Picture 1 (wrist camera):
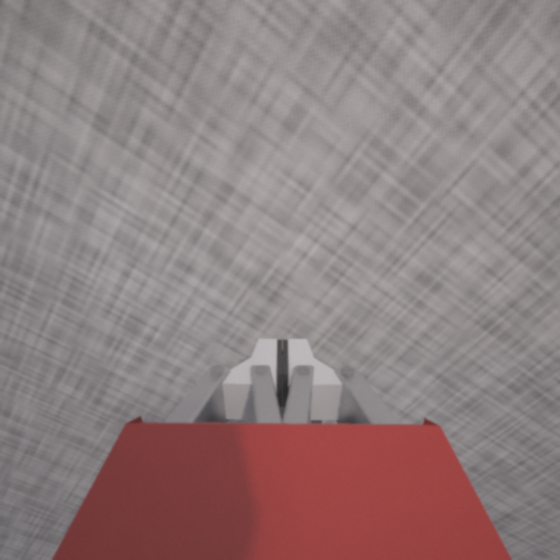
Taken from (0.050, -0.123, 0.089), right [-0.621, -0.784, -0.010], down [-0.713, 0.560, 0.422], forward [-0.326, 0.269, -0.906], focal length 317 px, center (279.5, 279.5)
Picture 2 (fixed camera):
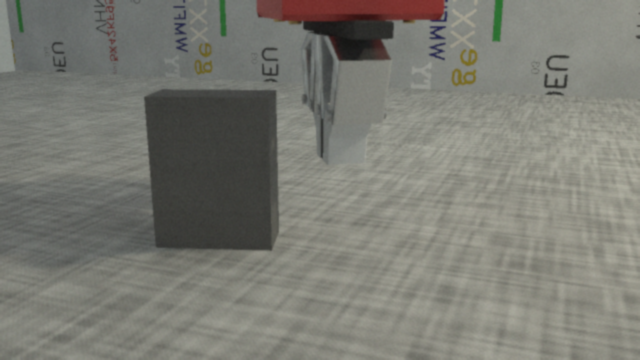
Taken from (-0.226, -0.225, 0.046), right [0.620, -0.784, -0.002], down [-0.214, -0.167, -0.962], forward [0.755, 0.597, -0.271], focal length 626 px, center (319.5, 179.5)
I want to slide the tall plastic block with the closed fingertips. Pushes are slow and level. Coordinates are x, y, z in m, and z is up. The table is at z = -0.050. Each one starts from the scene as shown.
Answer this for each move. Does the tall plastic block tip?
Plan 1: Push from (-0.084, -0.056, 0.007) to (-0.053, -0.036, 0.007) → Yes
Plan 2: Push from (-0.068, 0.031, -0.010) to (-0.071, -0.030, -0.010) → No
